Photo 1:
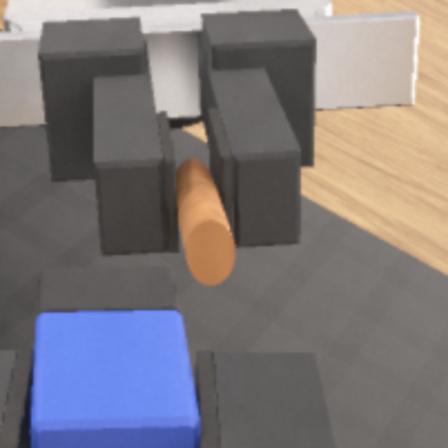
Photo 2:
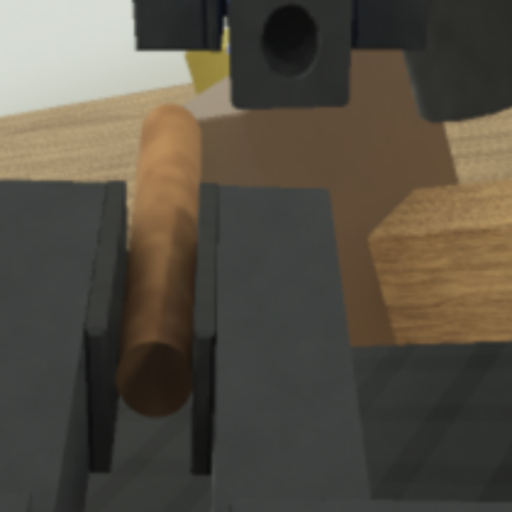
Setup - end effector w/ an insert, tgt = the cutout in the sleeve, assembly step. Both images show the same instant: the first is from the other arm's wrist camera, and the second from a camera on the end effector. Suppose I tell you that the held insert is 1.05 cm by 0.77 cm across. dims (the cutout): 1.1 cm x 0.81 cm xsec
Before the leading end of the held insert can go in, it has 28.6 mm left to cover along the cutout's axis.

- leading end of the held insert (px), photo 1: (210, 252)
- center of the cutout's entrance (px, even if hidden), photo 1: (108, 337)
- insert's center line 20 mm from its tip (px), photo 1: (201, 219)
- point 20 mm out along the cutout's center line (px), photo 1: (104, 273)
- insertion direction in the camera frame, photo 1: [0.10, 0.55, -0.83]
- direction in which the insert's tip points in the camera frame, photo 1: [0.07, 0.44, -0.89]
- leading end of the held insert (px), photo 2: (170, 139)
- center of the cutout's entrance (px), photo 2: (290, 43)
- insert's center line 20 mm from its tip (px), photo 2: (164, 237)
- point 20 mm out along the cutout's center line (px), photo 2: (299, 101)
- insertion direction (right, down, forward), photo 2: [-0.04, -0.54, 0.84]
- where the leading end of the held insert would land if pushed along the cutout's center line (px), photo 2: (174, 52)
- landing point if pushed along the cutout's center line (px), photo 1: (231, 340)

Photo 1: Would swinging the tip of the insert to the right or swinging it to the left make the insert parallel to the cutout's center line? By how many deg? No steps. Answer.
0.3 degrees right

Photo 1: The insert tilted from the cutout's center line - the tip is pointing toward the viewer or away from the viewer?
toward

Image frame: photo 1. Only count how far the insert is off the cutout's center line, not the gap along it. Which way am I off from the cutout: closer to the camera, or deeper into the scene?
Deeper into the scene.

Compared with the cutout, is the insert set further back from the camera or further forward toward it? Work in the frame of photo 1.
Further back
